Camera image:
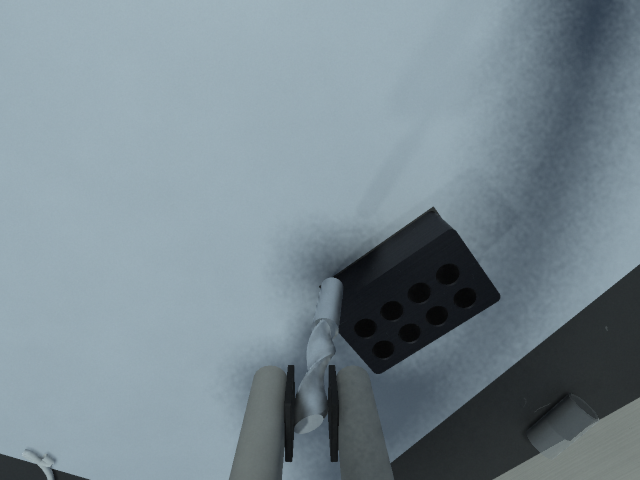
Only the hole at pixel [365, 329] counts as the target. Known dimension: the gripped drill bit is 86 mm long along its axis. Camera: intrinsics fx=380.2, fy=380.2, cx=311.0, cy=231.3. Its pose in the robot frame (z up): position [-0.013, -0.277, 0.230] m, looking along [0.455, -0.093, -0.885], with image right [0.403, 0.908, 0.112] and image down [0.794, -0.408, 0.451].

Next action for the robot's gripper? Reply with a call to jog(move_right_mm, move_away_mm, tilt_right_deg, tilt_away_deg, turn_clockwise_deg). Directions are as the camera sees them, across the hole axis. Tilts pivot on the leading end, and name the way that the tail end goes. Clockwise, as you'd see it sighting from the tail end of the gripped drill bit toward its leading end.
jog(12.9, 33.7, 8, 0, 0)
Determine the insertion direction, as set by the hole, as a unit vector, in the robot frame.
[0.17, 0.04, -0.99]
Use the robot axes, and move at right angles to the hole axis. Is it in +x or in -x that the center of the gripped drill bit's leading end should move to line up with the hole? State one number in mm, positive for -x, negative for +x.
-35.2
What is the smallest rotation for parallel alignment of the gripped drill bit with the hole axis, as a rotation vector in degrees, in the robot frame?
[-8, 2, -1]
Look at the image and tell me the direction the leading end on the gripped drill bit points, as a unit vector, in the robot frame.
[0.20, 0.18, -0.96]
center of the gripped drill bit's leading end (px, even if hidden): x=332, y=286
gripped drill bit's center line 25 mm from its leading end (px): x=327, y=313
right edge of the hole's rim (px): x=376, y=327
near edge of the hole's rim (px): x=363, y=319
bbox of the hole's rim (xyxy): [354, 319, 376, 338]
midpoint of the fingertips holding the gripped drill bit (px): x=311, y=390
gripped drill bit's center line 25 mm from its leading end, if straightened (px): x=335, y=312
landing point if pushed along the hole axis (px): x=331, y=279
